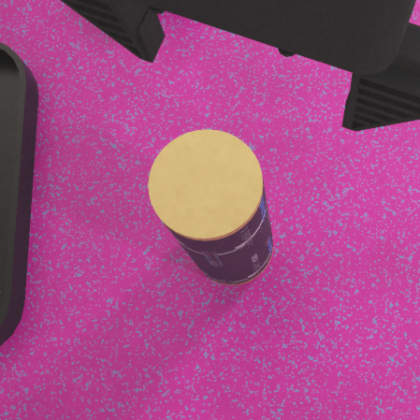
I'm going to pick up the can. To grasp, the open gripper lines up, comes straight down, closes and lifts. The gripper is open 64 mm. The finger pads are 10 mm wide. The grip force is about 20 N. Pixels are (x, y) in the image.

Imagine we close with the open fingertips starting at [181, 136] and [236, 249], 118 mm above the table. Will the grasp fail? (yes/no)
no
